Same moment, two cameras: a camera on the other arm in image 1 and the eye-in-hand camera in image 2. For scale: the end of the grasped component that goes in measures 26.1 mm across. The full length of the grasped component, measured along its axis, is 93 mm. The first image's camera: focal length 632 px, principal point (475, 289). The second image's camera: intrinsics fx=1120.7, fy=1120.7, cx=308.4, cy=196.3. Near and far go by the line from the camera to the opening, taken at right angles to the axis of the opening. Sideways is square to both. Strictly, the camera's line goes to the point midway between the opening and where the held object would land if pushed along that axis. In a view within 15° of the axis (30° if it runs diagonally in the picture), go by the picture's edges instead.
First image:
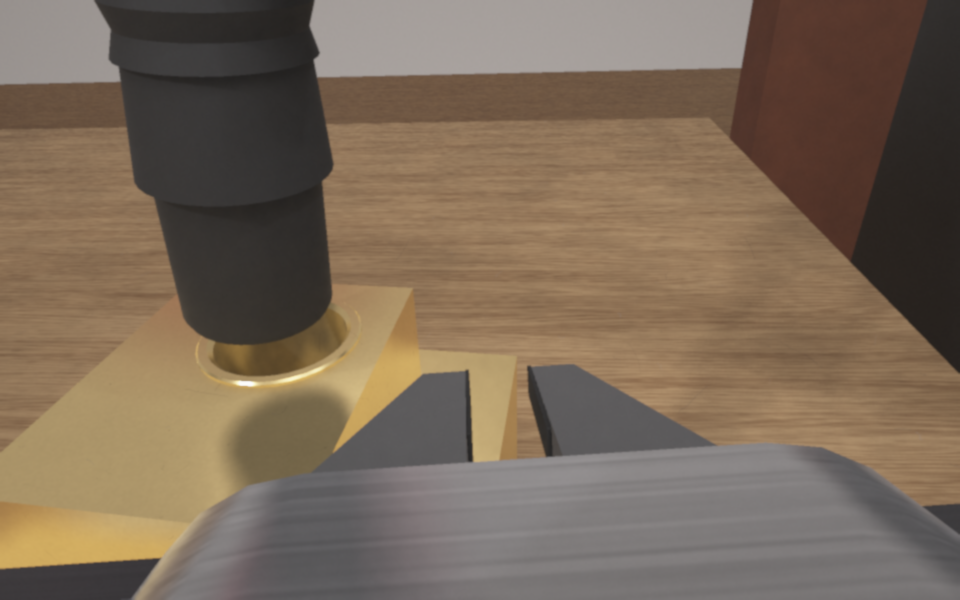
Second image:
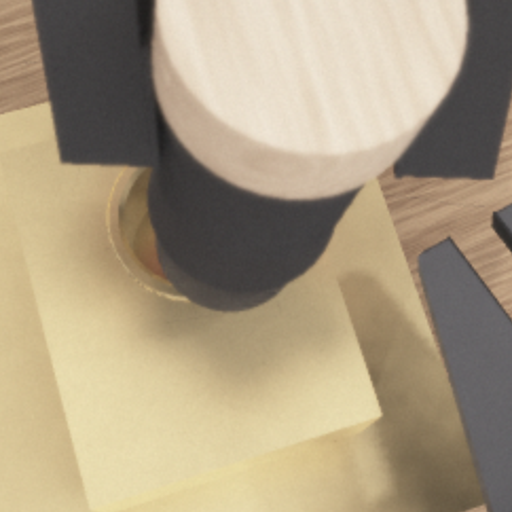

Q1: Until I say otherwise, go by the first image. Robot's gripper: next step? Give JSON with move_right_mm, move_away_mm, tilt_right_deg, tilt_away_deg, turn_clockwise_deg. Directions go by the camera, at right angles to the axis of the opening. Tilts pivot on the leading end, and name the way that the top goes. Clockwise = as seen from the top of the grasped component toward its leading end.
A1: {"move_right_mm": 2.4, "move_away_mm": 10.8, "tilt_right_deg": -3, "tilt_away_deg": 3, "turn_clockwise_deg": 0}
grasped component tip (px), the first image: (260, 304)
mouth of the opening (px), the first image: (280, 333)
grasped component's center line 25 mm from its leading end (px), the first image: (239, 176)
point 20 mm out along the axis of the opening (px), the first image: (261, 247)
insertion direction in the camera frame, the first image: [0.03, 0.87, 0.50]
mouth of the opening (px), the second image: (194, 214)
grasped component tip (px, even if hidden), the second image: (228, 242)
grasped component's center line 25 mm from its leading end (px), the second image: (243, 201)
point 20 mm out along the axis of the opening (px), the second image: (192, 183)
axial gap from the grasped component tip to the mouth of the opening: 13.6 mm
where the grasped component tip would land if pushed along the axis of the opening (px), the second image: (227, 260)
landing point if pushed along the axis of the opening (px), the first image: (274, 364)
